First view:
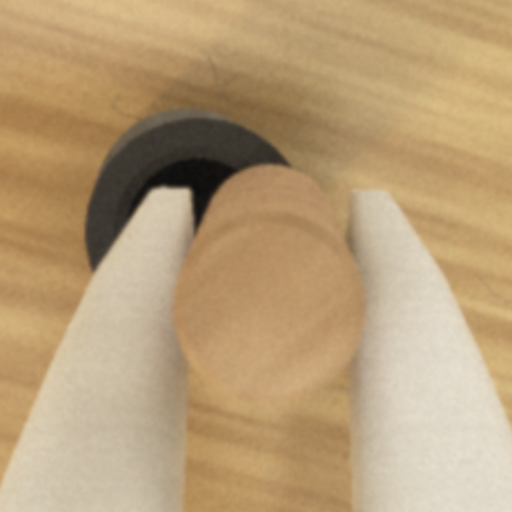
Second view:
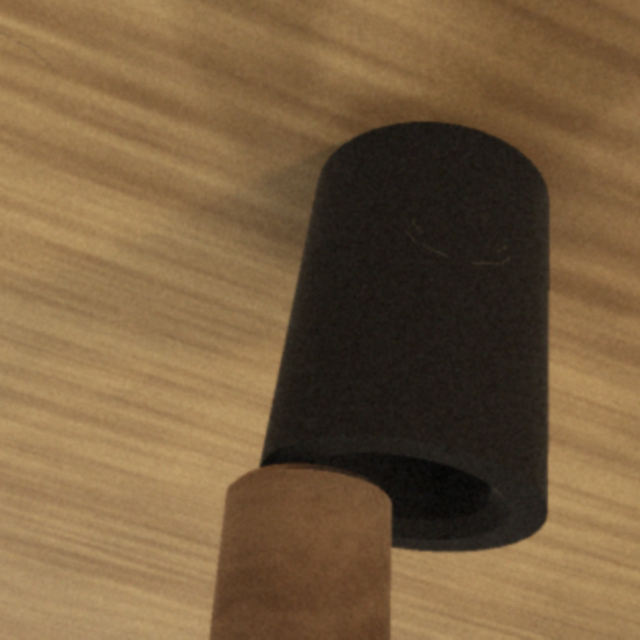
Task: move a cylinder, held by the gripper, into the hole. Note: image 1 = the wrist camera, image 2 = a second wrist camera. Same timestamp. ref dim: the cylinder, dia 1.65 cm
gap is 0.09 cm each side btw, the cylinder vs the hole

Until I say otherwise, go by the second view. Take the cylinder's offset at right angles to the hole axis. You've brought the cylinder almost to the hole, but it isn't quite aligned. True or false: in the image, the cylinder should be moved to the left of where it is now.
False
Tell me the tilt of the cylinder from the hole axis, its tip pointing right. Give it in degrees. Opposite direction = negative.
-6
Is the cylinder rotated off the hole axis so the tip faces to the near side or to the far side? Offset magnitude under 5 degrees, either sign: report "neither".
neither
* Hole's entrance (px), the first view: (198, 230)
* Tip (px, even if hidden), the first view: (269, 229)
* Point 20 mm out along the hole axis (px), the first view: (207, 252)
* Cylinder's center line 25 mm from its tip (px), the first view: (269, 257)
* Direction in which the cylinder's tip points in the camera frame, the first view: [-0.02, -0.02, 1.00]
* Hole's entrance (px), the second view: (398, 500)
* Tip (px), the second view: (308, 492)
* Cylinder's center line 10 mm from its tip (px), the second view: (302, 595)
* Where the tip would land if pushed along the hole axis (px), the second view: (310, 483)
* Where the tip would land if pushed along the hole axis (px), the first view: (269, 228)
